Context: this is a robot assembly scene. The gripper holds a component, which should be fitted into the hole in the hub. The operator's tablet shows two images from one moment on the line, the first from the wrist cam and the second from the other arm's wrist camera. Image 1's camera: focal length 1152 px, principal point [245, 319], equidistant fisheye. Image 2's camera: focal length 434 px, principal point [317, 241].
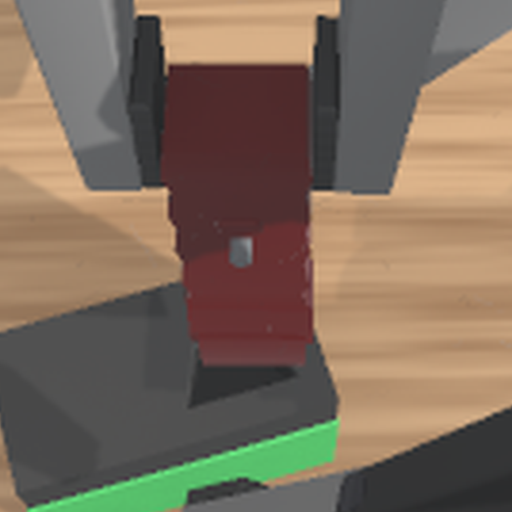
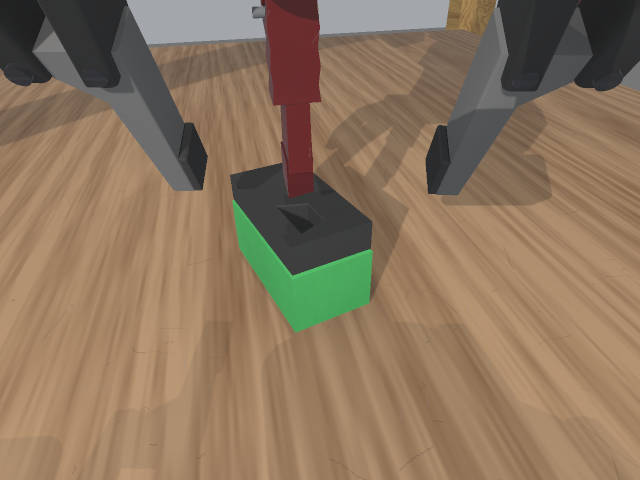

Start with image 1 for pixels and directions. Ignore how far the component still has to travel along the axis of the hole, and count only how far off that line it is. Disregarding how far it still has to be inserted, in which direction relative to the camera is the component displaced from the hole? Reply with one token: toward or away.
toward
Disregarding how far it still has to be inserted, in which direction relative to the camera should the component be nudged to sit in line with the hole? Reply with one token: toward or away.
away
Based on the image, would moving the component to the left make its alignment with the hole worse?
No
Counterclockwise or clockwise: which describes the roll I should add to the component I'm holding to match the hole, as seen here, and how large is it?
Counterclockwise, 18.4°.
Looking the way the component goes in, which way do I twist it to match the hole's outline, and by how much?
Counterclockwise, 18.4°
